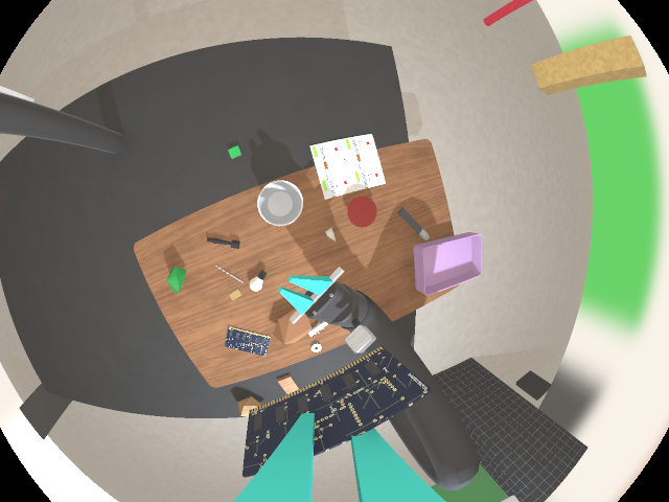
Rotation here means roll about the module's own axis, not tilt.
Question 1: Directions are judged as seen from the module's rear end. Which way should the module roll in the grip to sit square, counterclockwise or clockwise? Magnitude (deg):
Clockwise, 24°
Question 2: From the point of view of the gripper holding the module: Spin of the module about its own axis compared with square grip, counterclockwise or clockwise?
Counterclockwise
